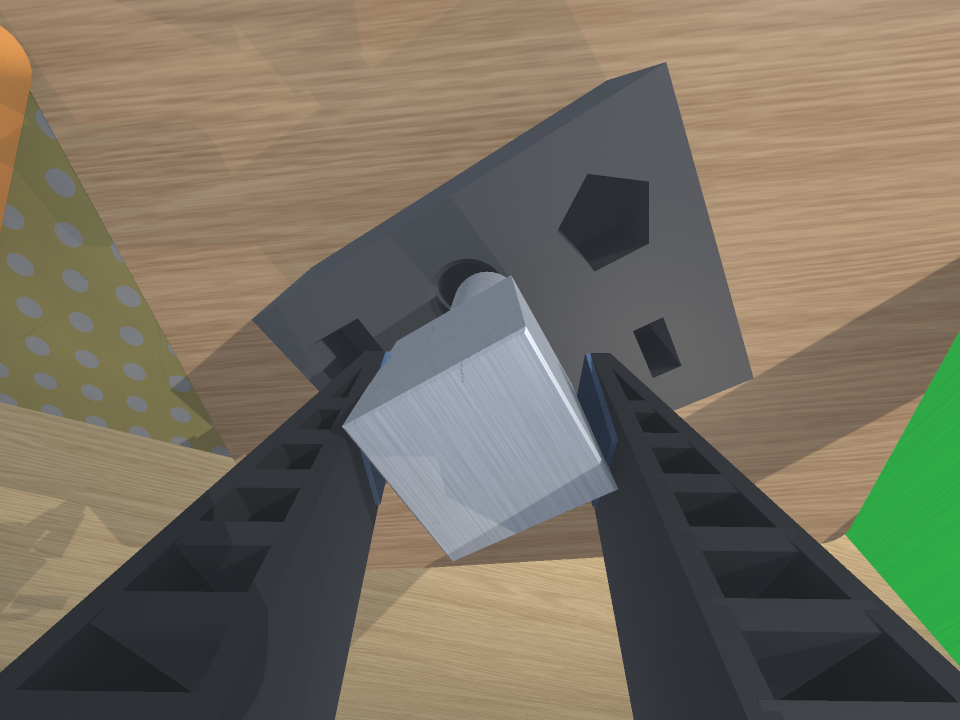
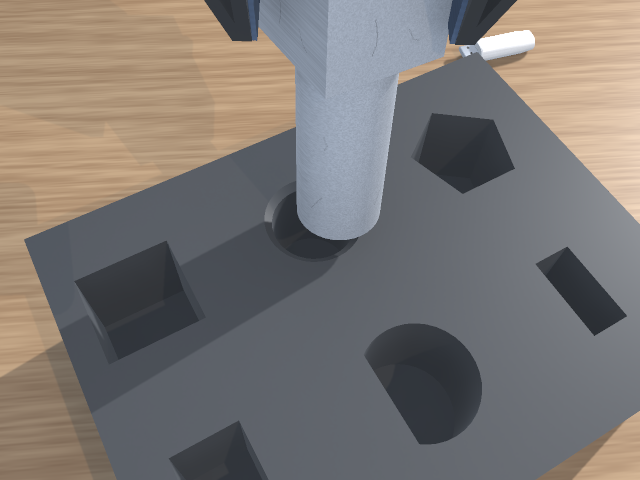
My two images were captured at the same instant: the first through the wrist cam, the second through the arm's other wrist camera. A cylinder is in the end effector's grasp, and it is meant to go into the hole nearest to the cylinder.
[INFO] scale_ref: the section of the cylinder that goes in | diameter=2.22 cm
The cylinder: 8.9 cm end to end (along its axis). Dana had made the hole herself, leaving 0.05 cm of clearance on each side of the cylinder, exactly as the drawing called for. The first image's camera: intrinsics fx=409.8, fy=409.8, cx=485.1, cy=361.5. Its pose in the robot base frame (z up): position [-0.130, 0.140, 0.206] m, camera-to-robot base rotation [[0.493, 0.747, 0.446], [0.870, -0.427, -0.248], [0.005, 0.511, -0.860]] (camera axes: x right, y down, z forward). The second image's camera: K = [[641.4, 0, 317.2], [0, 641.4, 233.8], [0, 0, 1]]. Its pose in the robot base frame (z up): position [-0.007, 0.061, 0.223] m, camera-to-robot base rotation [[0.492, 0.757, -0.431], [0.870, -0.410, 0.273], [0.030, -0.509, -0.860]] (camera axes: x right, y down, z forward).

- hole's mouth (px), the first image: x=468, y=297
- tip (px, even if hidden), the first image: x=487, y=303
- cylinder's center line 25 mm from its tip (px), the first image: x=486, y=325
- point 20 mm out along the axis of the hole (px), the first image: x=466, y=322
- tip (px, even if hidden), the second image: x=338, y=212
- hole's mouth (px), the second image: x=313, y=218
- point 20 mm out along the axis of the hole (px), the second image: x=315, y=175
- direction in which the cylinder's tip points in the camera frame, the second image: [-0.02, 0.64, 0.77]
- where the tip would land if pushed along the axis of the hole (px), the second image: x=337, y=221
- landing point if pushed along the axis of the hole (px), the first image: x=487, y=299

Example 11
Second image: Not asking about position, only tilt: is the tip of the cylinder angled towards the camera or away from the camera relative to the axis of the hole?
towards

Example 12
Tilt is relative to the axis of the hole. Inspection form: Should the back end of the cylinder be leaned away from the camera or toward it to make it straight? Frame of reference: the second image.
The back end should be leaned 9° toward the camera.

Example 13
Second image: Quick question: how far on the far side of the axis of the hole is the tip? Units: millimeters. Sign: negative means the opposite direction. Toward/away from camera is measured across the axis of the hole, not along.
0

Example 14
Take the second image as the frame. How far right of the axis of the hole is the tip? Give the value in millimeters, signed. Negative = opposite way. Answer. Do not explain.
6

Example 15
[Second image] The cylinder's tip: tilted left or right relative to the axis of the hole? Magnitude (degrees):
1° right

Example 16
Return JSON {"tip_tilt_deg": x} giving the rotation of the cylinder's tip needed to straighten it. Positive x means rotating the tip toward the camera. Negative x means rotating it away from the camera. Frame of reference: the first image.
{"tip_tilt_deg": 9}

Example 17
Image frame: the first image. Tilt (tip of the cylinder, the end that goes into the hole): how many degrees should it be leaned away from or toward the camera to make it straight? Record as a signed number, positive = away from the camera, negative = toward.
-9°
